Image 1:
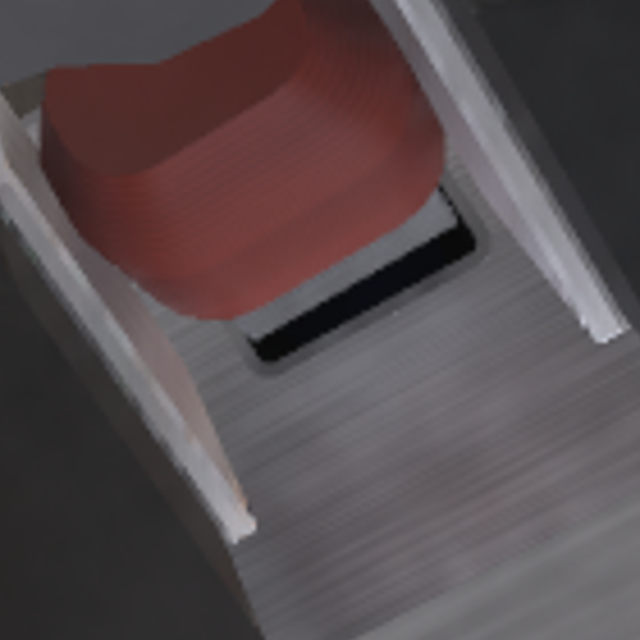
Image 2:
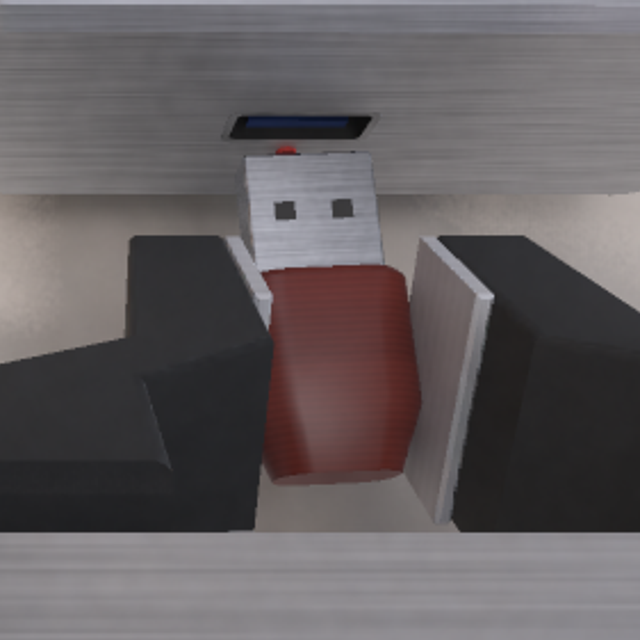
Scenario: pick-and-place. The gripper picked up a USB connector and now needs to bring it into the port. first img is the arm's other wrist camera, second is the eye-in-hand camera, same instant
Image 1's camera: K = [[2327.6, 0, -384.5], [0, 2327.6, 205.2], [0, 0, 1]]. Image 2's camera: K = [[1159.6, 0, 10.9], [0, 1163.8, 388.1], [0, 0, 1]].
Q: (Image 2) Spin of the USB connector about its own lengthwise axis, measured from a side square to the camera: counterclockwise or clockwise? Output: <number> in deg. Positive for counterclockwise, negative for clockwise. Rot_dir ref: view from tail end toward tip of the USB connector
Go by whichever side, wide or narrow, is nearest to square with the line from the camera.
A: -16
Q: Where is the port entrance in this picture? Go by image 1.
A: (347, 268)
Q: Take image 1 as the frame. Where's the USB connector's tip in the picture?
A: (334, 248)
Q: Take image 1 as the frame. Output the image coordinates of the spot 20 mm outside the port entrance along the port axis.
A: (266, 144)
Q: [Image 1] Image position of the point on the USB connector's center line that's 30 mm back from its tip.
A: (173, 63)
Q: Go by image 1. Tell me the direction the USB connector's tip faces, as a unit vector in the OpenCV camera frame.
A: [0.48, 0.27, 0.84]
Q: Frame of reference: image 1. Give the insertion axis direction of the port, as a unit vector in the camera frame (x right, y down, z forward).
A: [0.45, 0.31, 0.84]
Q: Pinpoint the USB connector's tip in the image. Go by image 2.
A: (301, 162)
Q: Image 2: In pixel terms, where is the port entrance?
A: (299, 127)
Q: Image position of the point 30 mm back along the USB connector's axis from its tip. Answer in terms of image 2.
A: (336, 476)
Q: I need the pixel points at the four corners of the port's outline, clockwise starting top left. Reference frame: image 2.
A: (237, 115), (374, 115), (358, 139), (227, 138)
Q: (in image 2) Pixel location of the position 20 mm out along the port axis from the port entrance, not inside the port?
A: (311, 330)
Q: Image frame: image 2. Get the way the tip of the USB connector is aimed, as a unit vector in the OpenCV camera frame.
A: [-0.04, -0.97, 0.23]
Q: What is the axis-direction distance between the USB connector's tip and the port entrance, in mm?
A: 3.5 mm
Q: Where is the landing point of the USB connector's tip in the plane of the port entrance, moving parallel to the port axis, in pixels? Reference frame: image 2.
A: (299, 127)
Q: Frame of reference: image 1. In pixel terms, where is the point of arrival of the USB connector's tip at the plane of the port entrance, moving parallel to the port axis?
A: (346, 268)
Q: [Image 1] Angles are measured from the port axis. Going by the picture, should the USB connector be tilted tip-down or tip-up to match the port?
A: tip-down
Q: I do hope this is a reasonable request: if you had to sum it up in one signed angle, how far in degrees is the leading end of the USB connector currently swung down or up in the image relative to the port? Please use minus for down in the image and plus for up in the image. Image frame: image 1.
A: +2°
